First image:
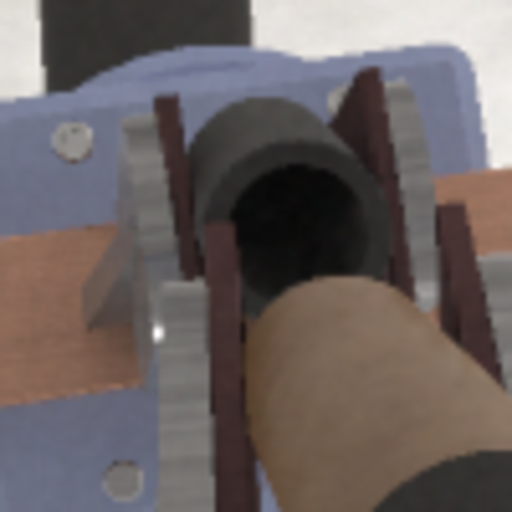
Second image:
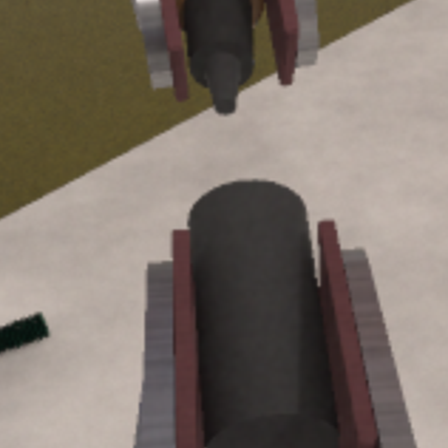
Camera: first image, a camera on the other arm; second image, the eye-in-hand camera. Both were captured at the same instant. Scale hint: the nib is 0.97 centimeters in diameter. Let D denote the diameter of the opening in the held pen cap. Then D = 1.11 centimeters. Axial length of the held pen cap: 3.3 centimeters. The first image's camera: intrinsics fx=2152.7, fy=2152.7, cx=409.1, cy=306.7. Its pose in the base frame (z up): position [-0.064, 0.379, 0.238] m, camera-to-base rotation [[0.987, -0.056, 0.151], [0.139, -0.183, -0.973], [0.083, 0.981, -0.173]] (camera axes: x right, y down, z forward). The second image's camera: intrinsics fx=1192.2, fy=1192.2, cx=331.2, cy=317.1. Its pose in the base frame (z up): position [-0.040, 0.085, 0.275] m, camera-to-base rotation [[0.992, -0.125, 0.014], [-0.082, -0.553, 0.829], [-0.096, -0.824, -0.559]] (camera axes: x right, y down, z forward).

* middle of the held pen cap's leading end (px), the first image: (298, 235)
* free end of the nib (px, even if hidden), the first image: (305, 324)
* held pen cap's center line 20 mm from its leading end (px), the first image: (276, 197)
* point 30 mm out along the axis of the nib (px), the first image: (266, 265)
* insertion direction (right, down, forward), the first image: [0.16, 0.16, -0.97]
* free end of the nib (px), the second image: (225, 107)
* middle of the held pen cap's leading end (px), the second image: (247, 217)
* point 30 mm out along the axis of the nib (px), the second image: (240, 288)
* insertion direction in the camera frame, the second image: [-0.11, -0.80, 0.59]
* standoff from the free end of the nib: 15.5 mm
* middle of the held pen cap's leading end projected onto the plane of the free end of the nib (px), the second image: (239, 129)
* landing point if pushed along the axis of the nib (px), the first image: (321, 263)

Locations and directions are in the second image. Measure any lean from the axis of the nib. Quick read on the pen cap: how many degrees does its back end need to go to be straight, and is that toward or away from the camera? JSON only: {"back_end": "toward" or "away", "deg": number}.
{"back_end": "toward", "deg": 2}

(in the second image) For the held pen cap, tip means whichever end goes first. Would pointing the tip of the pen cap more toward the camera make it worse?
Yes

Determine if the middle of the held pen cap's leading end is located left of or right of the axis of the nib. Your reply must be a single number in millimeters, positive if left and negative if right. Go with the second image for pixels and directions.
-1.6

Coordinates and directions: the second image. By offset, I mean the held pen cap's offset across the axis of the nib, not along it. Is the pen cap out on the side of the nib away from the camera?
Yes

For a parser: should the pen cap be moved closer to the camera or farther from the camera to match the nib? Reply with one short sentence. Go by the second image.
It should be moved closer to the camera.
